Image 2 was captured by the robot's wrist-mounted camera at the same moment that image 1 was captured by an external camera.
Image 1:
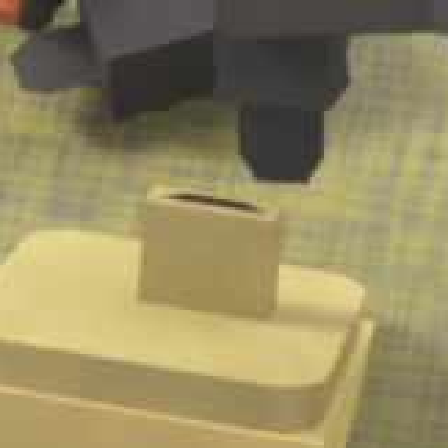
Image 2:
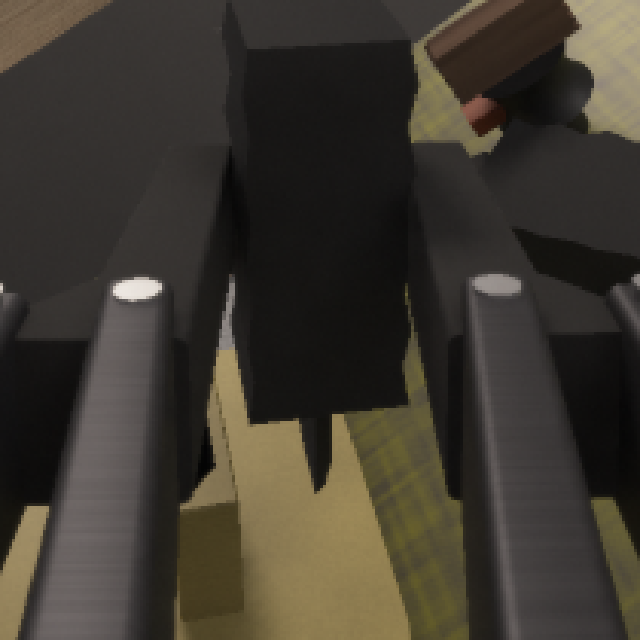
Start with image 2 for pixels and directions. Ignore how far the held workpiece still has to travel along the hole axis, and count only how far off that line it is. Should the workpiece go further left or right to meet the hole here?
left
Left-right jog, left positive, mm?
18.0 mm
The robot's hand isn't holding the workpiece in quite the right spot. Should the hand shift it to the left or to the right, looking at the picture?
It should shift it to the left.
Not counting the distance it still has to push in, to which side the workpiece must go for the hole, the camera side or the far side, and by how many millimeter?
To the far side, 8.4 mm.
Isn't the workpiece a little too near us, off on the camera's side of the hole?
Yes
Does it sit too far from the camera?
No.
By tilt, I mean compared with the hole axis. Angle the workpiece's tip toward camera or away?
away
